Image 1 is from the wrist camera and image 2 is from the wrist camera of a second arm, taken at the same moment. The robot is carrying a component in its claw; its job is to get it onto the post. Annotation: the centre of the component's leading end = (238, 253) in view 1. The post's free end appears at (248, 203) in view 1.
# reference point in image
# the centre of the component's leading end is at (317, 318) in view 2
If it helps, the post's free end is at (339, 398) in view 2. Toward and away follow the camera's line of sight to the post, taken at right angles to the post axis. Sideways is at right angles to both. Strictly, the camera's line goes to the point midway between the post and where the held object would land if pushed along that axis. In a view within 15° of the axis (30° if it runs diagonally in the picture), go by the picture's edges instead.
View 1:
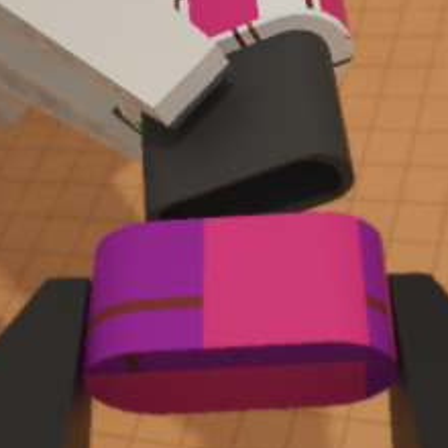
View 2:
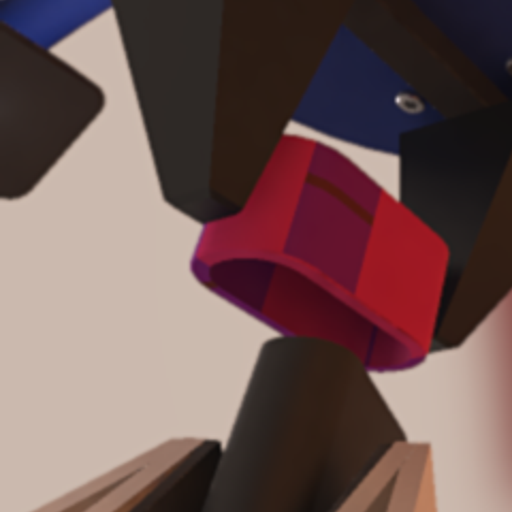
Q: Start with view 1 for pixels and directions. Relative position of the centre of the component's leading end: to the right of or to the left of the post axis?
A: left
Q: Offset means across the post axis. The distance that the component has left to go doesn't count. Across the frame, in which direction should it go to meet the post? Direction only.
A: right
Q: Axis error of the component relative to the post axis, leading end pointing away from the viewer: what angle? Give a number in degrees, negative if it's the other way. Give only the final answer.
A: -1
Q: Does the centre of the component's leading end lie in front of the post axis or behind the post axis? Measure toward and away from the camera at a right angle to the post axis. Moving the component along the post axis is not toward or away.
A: in front
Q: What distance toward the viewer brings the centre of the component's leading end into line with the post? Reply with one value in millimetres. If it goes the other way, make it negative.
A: -6.2
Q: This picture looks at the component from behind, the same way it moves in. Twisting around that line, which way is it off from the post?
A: Clockwise.
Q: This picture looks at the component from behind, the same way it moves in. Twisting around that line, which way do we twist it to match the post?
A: Counterclockwise.
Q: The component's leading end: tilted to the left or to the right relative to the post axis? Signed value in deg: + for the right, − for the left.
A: 4
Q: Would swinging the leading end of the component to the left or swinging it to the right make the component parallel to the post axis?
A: left
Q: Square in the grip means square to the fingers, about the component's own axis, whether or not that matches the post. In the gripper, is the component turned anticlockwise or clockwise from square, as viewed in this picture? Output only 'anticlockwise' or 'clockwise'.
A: anticlockwise
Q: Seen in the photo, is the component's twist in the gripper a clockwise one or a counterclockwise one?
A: It's a counterclockwise twist.
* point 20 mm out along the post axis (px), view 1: (261, 325)
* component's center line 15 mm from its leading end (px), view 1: (240, 357)
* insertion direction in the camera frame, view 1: [-0.09, -0.78, 0.61]
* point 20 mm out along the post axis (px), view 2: (376, 273)
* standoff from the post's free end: 12.5 mm
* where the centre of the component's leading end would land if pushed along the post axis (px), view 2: (291, 398)
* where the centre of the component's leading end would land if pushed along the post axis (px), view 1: (231, 178)
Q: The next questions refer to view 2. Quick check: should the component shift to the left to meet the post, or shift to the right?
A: It should shift to the right.
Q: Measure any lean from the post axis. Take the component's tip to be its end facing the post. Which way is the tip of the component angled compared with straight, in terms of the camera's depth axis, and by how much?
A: Away from the camera, 4°
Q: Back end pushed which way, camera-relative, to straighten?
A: Away from the camera.
